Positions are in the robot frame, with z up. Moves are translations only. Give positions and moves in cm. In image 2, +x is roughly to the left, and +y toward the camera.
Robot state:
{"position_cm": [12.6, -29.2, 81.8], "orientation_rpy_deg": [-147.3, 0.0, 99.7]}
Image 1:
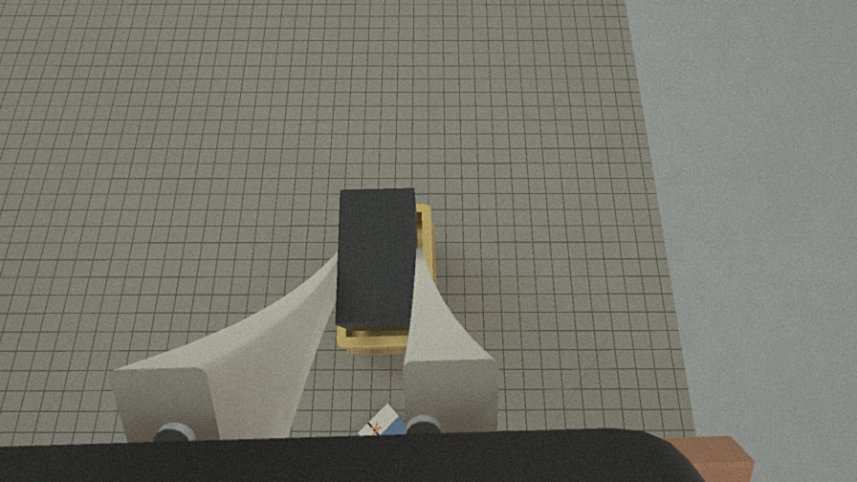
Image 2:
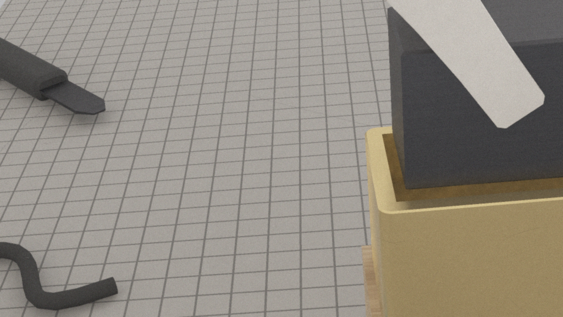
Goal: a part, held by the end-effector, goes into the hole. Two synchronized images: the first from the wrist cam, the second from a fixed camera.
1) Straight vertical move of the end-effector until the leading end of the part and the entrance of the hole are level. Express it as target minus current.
[0.0, 0.0, -0.1]
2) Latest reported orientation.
[-147.3, 0.0, 99.7]
